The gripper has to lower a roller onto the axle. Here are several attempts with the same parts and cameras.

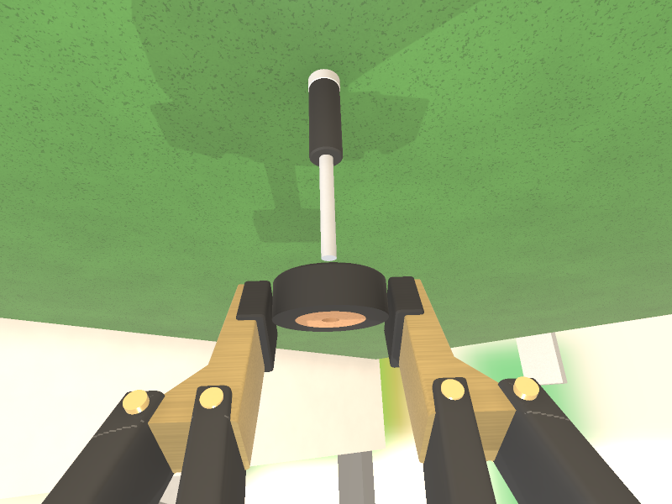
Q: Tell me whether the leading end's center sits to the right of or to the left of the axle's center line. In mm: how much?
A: 0.0 mm
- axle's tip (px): [328, 258]
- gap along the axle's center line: 7.5 mm

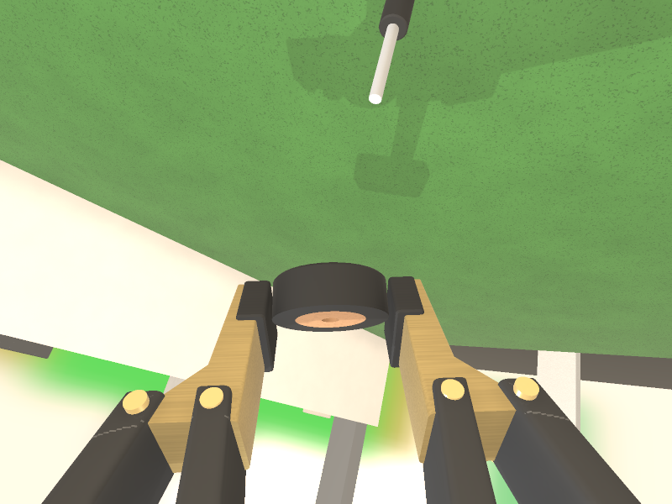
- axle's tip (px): [375, 99]
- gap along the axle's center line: 70.7 mm

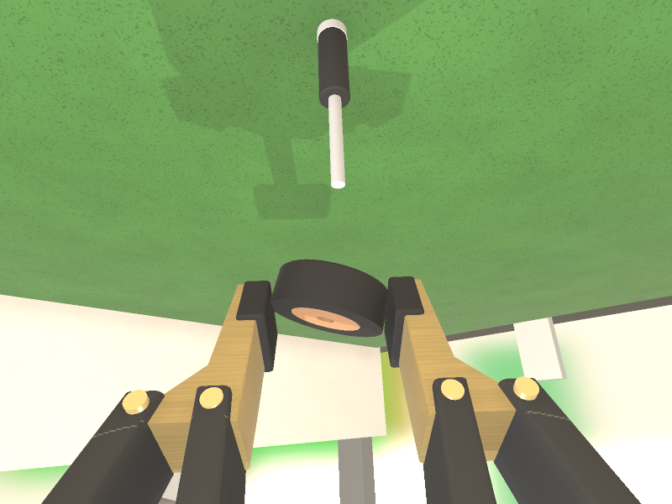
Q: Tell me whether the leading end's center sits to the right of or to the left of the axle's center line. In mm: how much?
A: 2.3 mm left
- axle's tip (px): [338, 184]
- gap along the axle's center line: 34.0 mm

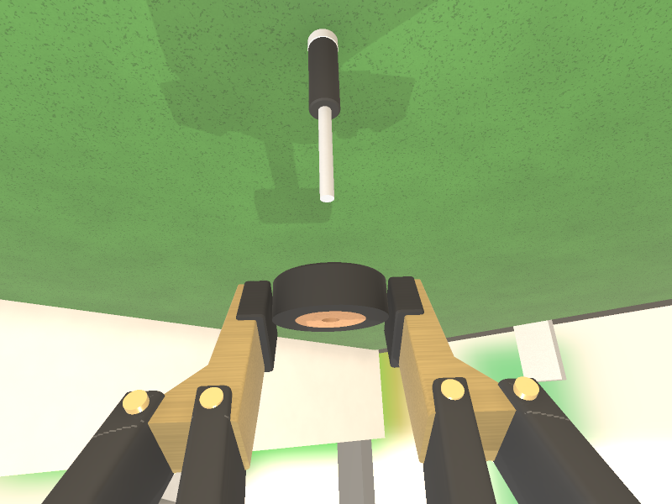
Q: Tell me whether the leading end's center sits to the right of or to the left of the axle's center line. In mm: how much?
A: 0.0 mm
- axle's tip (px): [327, 198]
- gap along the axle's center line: 28.7 mm

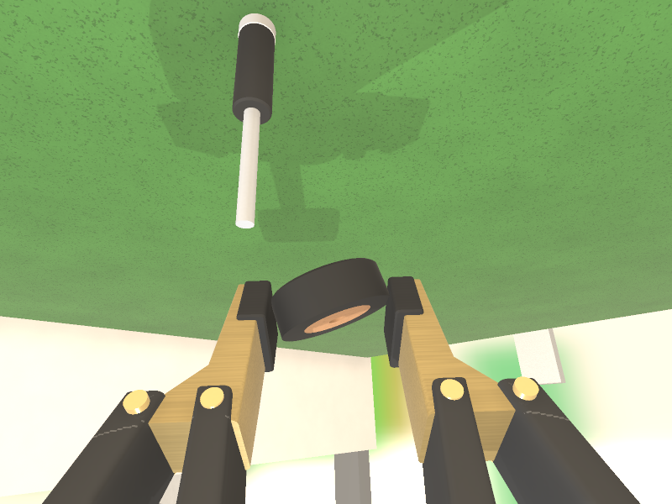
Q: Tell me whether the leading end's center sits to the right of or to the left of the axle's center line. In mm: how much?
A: 22.1 mm right
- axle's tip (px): [245, 224]
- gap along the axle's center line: 10.0 mm

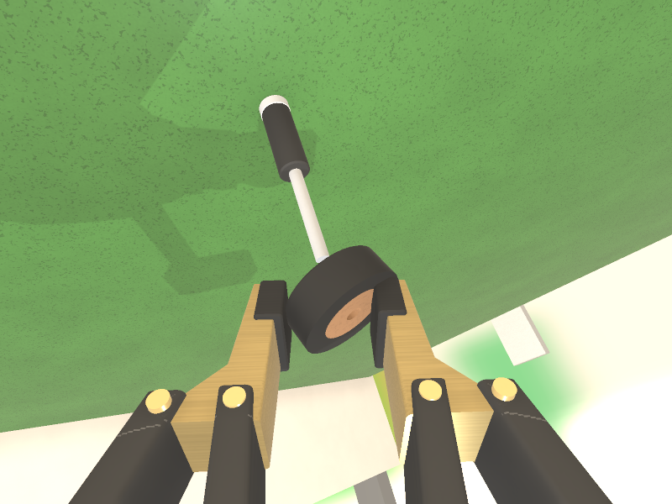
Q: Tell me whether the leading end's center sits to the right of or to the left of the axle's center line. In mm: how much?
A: 0.5 mm left
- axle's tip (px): [323, 259]
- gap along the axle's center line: 11.3 mm

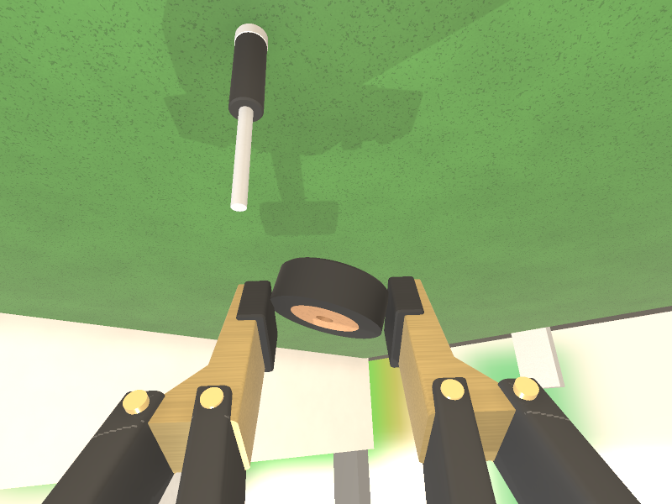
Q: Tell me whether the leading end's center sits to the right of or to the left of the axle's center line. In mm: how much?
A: 29.0 mm right
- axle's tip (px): [238, 207]
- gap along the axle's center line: 20.9 mm
